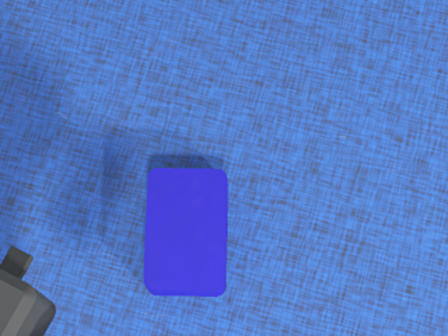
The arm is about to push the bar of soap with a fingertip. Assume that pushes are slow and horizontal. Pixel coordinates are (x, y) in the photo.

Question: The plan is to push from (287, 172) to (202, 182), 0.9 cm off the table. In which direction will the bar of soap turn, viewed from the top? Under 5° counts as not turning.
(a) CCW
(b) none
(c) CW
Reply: a
